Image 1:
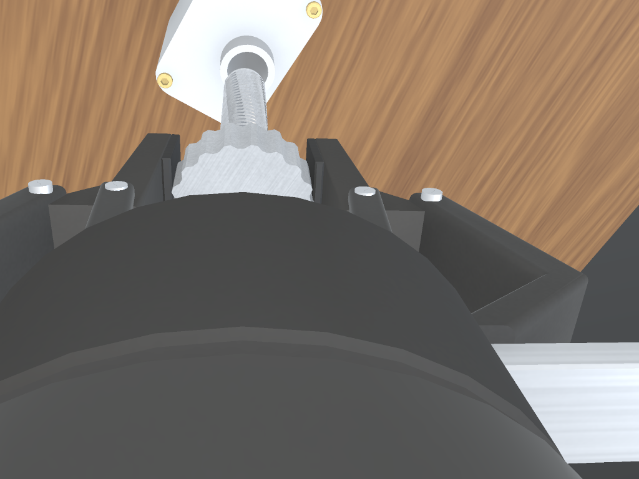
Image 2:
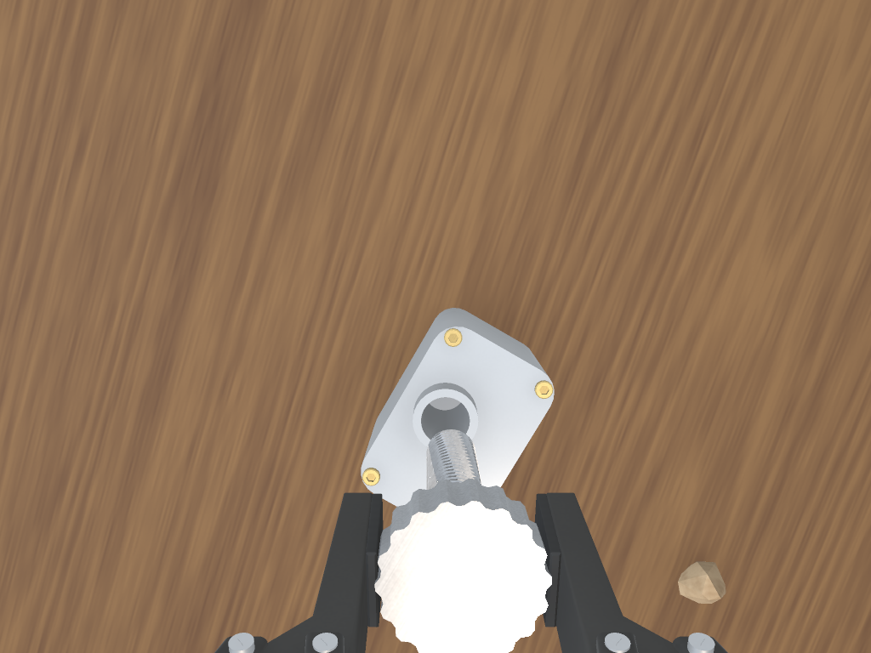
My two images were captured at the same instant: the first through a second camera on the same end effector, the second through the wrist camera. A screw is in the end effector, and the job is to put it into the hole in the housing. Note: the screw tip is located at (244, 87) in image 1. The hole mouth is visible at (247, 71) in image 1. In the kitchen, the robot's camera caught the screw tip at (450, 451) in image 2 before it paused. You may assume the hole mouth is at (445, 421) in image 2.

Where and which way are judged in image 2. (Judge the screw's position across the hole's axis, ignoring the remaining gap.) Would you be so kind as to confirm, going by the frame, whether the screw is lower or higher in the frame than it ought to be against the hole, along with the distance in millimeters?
Lower, 4 mm

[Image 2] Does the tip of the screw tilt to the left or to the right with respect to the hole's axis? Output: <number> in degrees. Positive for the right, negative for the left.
-1

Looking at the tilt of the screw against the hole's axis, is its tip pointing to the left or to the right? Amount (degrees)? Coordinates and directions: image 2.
Left, 1°

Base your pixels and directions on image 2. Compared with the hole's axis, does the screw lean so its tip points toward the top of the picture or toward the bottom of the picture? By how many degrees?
Up, 2°

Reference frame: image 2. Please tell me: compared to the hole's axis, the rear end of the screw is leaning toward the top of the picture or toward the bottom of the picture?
Down

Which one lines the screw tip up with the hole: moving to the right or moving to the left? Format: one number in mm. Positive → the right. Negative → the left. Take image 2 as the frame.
-2

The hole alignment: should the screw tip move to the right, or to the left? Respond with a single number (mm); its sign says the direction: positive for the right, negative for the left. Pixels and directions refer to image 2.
-2
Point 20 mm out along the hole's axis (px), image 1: (248, 91)
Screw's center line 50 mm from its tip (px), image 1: (244, 145)
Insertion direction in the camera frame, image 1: [-0.10, -0.62, 0.77]
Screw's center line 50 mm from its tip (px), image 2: (456, 514)
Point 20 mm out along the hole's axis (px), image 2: (445, 436)
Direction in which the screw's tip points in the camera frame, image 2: [0.00, -0.19, 0.98]
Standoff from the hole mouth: 24 mm
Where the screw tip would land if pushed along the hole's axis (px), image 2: (450, 431)
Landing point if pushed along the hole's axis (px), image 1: (243, 62)

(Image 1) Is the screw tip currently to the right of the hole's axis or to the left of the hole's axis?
Left
